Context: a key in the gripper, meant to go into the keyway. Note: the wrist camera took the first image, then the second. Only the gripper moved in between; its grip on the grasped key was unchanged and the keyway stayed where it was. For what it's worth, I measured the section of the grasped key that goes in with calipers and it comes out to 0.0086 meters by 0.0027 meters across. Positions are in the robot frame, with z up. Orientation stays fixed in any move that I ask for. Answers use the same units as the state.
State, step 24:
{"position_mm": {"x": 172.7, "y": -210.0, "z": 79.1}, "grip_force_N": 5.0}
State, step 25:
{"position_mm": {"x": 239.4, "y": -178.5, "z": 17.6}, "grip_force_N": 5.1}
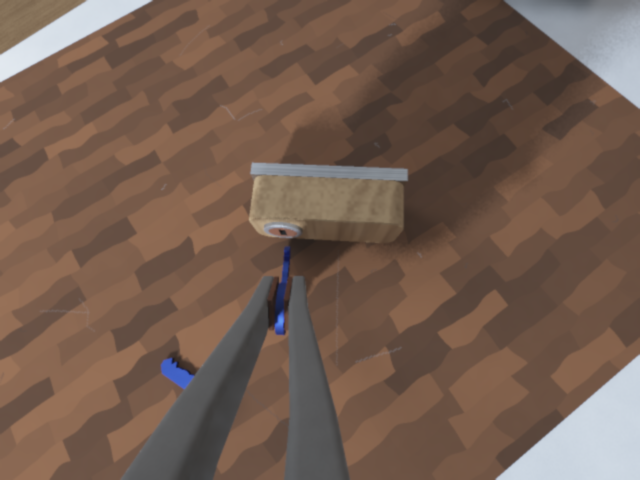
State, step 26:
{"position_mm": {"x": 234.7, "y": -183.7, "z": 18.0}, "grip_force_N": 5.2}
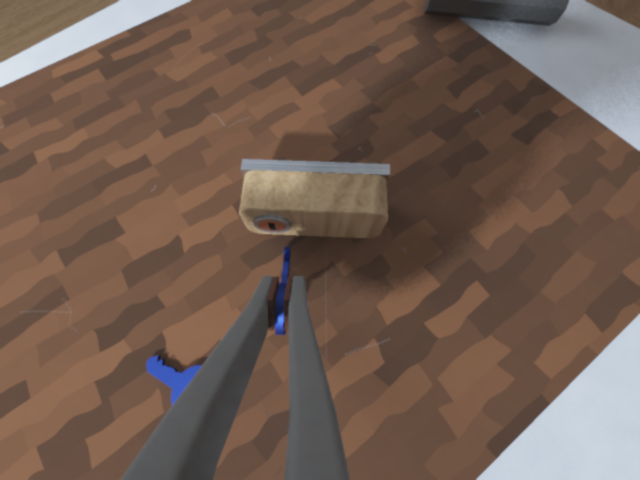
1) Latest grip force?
5.2 N
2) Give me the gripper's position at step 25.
{"x": 239.4, "y": -178.5, "z": 17.6}
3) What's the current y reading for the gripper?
-183.7
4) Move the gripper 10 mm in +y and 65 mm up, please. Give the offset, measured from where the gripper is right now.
{"x": 0.0, "y": 10.0, "z": 65.0}
